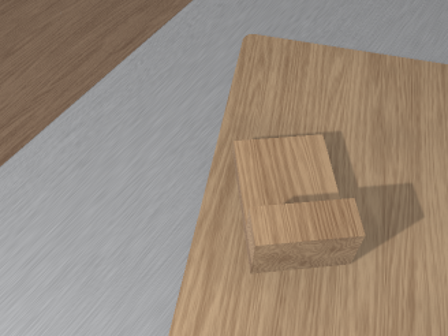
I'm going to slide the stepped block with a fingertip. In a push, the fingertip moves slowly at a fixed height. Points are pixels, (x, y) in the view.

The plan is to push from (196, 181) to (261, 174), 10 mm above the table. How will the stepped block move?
It slides, and turns clockwise by about 20° (seen from above).
